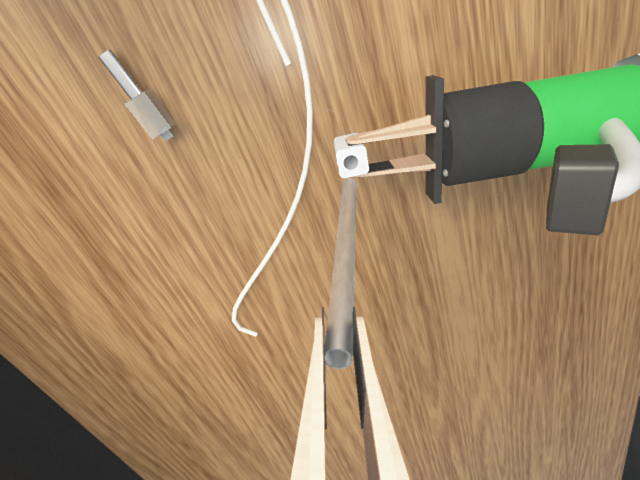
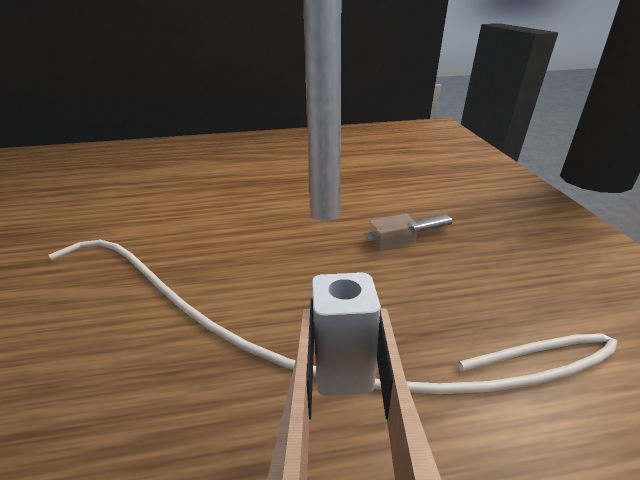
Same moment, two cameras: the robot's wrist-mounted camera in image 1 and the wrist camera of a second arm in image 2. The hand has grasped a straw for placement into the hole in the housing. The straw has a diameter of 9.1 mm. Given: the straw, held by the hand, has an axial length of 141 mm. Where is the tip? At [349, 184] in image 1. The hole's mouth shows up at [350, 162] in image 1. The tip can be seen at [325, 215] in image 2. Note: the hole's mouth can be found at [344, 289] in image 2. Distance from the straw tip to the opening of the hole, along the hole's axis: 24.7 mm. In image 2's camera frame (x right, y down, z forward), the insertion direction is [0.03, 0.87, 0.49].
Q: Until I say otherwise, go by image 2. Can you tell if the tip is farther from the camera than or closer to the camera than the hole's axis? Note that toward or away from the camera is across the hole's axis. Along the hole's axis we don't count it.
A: Farther
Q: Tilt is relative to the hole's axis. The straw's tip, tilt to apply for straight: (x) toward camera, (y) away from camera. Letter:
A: y
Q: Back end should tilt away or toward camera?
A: toward
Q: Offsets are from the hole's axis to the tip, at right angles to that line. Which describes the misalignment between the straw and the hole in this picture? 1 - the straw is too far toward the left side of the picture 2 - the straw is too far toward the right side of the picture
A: 1
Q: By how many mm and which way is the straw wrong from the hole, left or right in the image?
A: 5.9 mm left
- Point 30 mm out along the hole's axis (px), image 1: [354, 178]
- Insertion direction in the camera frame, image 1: [-0.01, -0.51, 0.86]
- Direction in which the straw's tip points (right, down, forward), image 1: [0.10, -0.51, 0.85]
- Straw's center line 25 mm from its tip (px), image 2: [324, 127]
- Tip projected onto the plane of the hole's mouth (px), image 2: [326, 282]
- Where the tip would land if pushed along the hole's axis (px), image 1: [346, 171]
